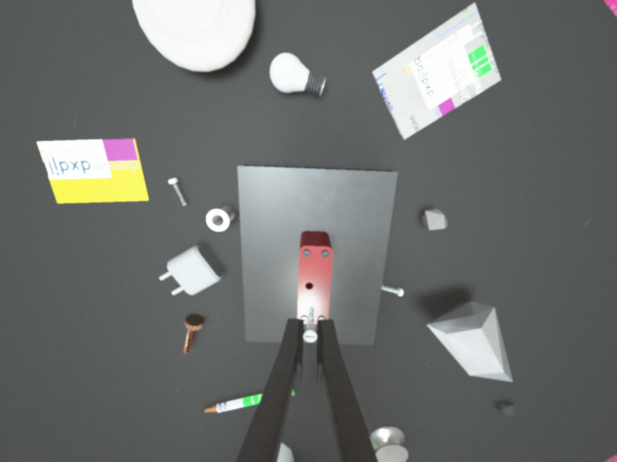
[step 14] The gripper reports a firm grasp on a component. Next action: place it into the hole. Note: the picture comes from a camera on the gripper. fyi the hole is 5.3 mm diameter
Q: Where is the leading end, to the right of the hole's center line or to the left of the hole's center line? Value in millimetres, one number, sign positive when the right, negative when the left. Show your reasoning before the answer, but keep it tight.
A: Leading end at (311, 309), hole at (309, 286)
Gap along the axis ≈ 35.6 mm
Pushed straight in, it lands at (311, 281)
Its miss has a component of 1.8 px to the right
Scale that way ≈ 1.3 px/mm
Offset = 1.8 / 1.3 = 1.4 mm
=> 1.4
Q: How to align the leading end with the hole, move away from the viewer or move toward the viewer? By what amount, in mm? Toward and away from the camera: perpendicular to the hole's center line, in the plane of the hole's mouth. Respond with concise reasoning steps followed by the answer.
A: Leading end at (311, 309), hole at (309, 286)
Gap along the axis ≈ 35.6 mm
Pushed straight in, it lands at (311, 281)
Its miss has a component of 4.7 px toward the viewer
Scale that way ≈ 1.16 px/mm
Offset = 4.7 / 1.16 = 4.1 mm
=> away, 4.1 mm
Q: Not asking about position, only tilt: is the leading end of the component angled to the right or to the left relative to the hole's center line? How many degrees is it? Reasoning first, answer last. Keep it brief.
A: Leading end at (311, 309)
20 mm back along its center line: (310, 330)
If it were straight, that would be at (311, 330)
The difference has a component of 1.6 px to the left
At about 1.82 px/mm, that's 1.6 / 1.82 = 0.9 mm
Its tail end leans asin(0.9 / 20) = 3° that way, so its leading end points to the right
=> right, 3°
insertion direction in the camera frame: [0.00, -0.30, 0.95]
